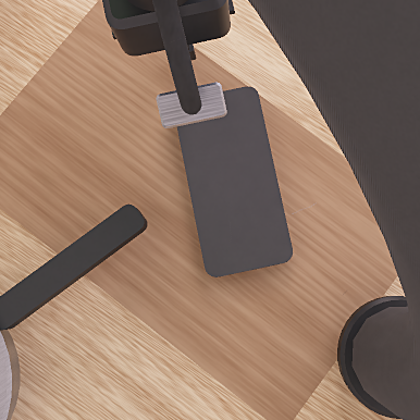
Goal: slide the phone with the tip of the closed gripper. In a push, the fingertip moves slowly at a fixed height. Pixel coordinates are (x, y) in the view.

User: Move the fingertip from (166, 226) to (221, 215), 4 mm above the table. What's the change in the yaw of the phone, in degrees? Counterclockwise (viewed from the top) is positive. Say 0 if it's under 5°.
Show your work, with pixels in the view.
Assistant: In the view, it goes mostly right.
The center of mass is at (232, 180).
The push's line passes below the center of mass.
Pushing right, below the center of mass, turns it counterclockwise.
Answer: 17
